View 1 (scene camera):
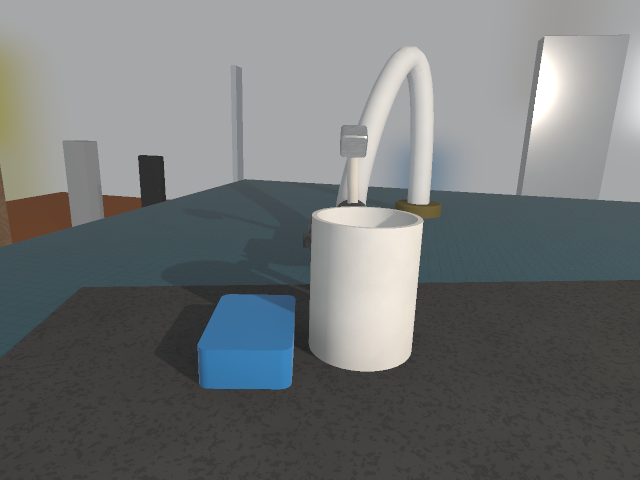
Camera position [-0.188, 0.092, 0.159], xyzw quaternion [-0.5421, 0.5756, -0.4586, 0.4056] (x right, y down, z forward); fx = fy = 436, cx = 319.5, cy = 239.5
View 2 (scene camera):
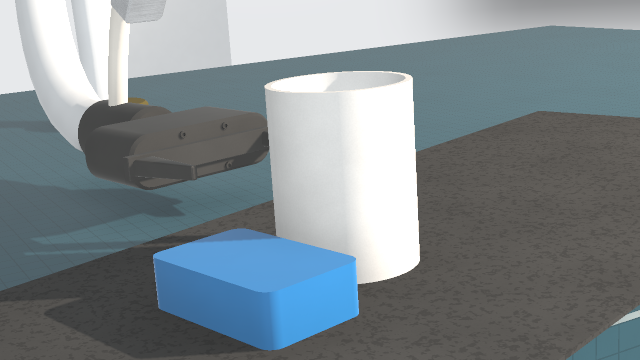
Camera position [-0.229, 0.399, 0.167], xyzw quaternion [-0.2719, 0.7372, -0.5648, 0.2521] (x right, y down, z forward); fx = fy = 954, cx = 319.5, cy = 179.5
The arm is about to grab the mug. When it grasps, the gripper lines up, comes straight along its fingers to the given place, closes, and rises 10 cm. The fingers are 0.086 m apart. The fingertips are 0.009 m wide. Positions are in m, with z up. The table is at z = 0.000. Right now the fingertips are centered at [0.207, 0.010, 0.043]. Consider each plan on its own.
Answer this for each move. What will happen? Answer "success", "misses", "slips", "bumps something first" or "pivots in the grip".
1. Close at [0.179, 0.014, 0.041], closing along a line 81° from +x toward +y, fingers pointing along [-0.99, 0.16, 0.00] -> misses
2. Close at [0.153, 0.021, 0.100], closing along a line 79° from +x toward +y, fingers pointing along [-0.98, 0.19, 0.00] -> misses
